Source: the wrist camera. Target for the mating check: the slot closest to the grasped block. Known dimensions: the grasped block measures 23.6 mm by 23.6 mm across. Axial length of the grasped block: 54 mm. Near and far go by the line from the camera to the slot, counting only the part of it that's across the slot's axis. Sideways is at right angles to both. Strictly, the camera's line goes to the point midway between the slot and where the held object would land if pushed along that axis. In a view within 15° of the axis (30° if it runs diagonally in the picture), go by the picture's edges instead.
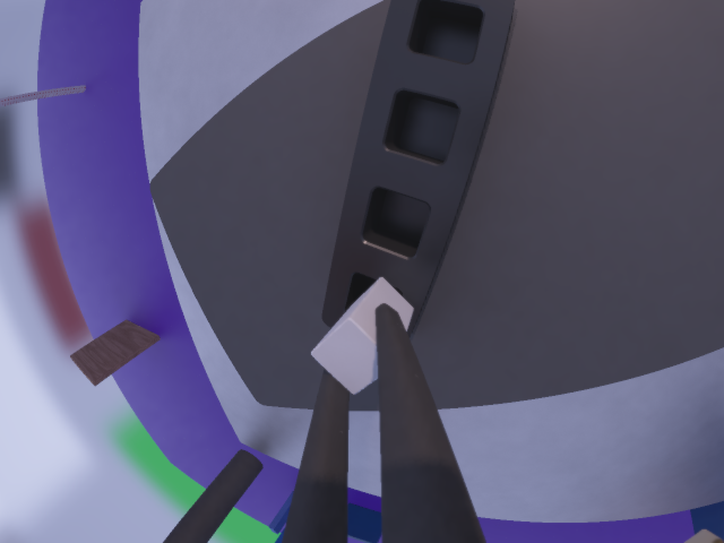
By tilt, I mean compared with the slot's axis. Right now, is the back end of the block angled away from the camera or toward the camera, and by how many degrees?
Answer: Toward the camera, 11 degrees
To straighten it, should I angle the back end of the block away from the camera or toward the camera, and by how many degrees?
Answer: Away from the camera, 11 degrees
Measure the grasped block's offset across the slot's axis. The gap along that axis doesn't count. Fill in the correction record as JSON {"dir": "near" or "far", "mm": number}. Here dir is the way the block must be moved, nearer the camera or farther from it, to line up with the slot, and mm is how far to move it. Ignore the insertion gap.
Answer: {"dir": "far", "mm": 4.1}
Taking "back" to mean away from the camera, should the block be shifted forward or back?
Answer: back
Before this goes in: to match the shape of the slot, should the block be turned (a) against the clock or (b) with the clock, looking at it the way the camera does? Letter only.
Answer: a
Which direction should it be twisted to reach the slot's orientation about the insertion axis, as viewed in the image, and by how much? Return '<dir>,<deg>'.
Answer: counterclockwise,26
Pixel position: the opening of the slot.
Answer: (371, 303)
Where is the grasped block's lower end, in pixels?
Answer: (382, 307)
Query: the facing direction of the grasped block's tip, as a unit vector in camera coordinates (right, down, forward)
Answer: [0.27, -0.24, 0.93]
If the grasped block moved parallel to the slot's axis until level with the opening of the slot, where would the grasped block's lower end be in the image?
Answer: (384, 304)
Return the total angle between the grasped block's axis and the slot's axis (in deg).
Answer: 11
